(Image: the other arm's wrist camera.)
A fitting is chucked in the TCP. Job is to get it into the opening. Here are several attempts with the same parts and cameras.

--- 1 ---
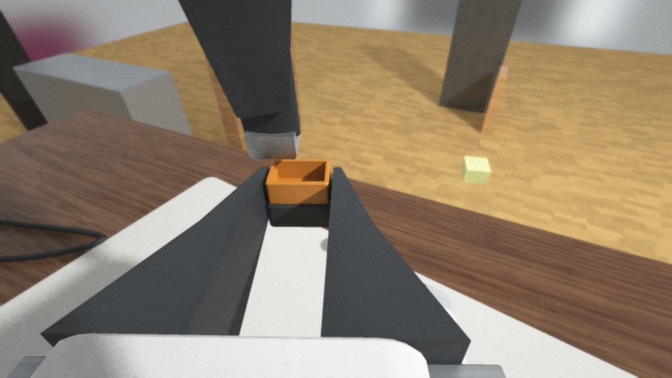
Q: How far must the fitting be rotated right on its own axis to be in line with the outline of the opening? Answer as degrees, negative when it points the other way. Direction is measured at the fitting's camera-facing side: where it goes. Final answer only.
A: 1

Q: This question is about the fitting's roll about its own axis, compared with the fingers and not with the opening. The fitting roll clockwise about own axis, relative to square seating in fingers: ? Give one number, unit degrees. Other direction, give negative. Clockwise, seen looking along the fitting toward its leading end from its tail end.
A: 19

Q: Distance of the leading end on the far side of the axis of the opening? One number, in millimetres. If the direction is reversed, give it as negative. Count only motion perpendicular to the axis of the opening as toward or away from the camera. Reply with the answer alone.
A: 8

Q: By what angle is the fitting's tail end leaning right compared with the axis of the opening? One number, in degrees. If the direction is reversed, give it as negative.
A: -2

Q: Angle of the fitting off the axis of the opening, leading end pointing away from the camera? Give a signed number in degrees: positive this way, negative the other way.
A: 9

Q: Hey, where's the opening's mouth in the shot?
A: [298, 170]

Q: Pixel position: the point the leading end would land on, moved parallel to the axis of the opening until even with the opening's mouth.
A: [278, 162]

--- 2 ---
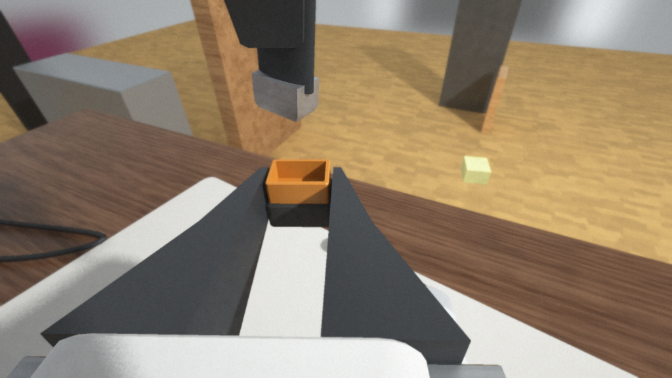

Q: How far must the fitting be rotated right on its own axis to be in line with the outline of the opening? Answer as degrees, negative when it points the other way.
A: 31

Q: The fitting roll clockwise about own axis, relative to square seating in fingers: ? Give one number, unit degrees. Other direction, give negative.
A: 31

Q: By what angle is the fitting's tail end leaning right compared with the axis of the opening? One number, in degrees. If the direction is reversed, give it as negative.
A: 5

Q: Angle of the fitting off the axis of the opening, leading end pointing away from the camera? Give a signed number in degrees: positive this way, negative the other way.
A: 3

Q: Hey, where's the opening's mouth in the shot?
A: [298, 170]

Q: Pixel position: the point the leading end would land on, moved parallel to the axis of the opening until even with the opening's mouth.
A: [293, 170]

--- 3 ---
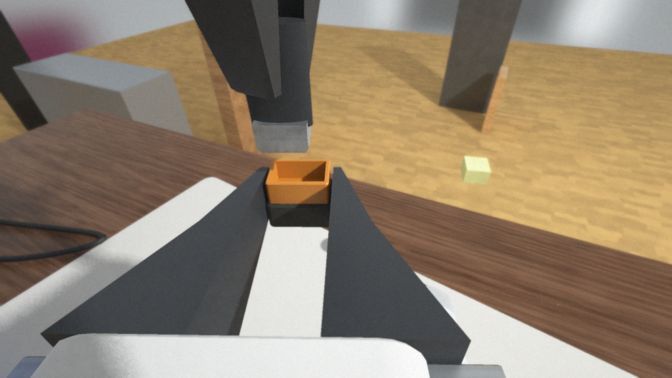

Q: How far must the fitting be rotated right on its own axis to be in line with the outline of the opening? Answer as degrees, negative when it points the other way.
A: 0

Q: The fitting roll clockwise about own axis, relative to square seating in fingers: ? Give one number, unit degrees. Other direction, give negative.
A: -27

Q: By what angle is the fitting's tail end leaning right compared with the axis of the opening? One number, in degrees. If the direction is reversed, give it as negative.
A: -1

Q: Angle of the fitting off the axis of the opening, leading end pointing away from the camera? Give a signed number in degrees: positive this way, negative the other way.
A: 4

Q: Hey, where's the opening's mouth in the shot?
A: [298, 170]

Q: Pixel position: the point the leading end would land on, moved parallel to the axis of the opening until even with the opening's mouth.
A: [289, 171]

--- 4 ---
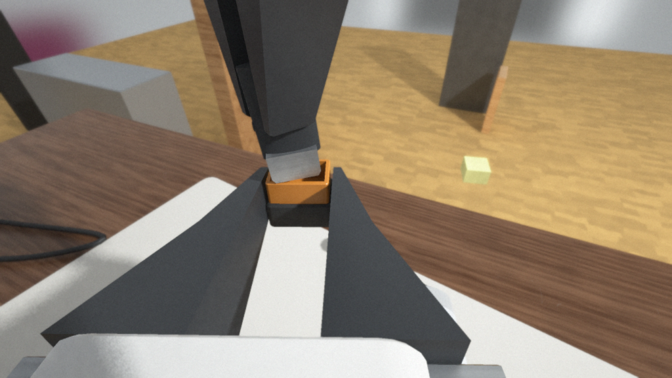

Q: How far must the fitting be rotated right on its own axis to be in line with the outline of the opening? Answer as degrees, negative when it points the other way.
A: -11

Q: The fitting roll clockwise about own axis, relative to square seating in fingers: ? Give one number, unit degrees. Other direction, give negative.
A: 28

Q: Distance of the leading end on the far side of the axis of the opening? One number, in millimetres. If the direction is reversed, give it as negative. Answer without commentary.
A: -2

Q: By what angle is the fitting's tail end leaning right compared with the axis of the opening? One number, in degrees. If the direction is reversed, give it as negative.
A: -6

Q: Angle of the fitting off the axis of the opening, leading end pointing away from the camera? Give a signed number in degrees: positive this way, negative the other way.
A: -1

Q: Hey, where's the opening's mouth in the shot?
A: [298, 170]

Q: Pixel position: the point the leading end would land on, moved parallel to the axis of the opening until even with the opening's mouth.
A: [296, 174]
